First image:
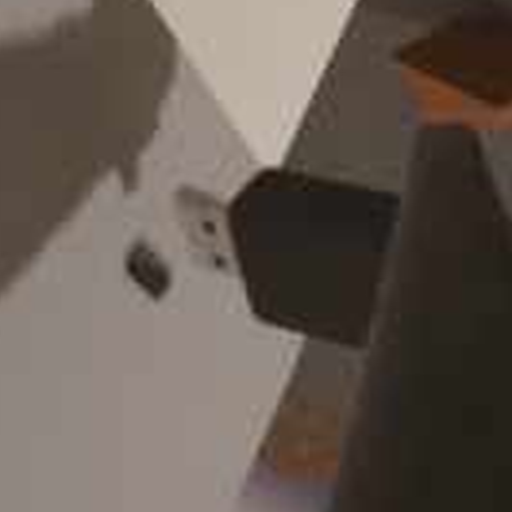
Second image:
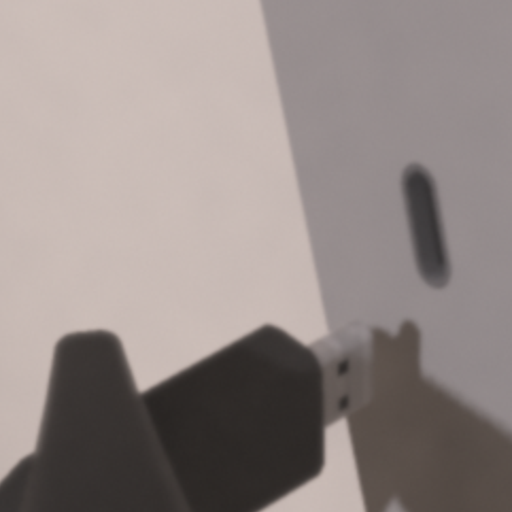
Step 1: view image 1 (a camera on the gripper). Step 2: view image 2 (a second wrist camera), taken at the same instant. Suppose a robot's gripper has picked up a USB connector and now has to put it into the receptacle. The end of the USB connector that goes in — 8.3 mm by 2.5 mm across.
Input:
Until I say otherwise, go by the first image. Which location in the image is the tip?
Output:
(189, 226)
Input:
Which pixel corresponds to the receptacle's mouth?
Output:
(148, 271)
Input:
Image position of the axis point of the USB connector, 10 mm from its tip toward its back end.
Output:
(292, 252)
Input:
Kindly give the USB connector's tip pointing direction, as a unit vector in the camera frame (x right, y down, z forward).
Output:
[-0.90, -0.21, 0.39]
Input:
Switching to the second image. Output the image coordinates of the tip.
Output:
(364, 359)
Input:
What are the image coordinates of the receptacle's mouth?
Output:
(426, 226)
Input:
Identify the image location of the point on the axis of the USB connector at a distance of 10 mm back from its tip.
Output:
(267, 415)
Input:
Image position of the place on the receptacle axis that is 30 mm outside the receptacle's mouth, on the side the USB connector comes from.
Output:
(100, 342)
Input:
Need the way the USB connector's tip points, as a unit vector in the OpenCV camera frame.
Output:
[0.80, -0.46, 0.39]
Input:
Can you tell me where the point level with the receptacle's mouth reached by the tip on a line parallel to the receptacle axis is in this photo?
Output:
(428, 334)
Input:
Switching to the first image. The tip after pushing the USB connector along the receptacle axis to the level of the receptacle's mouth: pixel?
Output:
(119, 205)
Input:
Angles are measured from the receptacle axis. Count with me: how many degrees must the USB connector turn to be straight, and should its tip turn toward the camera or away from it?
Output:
8 degrees, toward the camera.
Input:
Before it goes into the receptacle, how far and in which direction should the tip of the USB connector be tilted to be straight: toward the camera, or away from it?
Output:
8° toward the camera
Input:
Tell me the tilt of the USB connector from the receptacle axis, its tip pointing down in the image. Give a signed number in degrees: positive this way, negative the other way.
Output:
2
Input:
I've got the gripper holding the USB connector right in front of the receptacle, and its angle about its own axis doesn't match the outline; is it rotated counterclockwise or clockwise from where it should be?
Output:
It's rotated 26° clockwise from where it should be.
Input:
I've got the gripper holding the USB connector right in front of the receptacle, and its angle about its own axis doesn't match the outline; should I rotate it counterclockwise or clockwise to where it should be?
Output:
Rotate it 26° counterclockwise.
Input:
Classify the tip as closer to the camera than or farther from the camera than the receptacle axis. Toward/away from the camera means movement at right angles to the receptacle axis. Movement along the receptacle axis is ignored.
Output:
closer
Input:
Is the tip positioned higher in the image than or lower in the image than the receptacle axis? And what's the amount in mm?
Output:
4.7 mm higher
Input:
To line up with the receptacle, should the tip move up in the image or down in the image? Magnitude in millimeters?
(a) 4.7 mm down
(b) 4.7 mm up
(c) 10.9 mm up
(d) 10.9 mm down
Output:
a
